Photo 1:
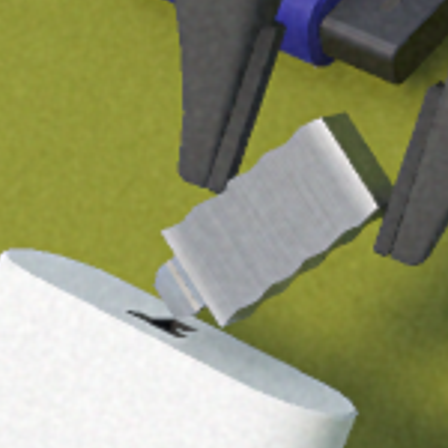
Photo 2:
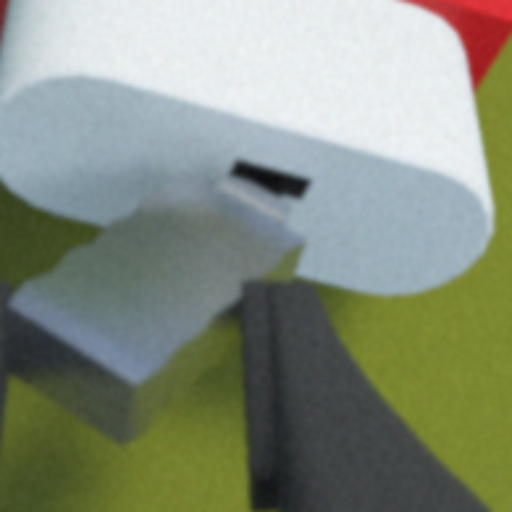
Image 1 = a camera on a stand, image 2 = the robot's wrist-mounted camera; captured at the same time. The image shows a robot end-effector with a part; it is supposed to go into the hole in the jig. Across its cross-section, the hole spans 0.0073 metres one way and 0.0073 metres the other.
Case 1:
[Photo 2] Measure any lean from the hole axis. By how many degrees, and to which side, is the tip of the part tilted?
31° to the right
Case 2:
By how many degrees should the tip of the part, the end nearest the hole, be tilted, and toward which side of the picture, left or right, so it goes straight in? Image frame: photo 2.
31° to the left
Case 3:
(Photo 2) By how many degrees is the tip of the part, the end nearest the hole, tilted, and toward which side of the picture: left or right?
31° to the right
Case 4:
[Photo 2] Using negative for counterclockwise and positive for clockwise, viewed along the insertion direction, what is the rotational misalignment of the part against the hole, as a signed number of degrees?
-11°
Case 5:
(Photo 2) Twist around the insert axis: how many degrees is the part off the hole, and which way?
11°, counterclockwise
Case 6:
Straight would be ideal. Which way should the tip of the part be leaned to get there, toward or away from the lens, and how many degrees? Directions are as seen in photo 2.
Toward the lens, 16°
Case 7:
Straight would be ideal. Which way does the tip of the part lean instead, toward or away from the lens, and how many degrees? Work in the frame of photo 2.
Away from the lens, 16°
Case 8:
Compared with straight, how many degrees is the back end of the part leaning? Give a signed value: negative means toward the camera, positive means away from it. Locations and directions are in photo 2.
-16°
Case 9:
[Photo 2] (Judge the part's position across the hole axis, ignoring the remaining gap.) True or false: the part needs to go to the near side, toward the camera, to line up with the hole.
False
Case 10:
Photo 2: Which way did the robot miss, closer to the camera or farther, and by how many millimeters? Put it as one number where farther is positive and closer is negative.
-1.2 mm
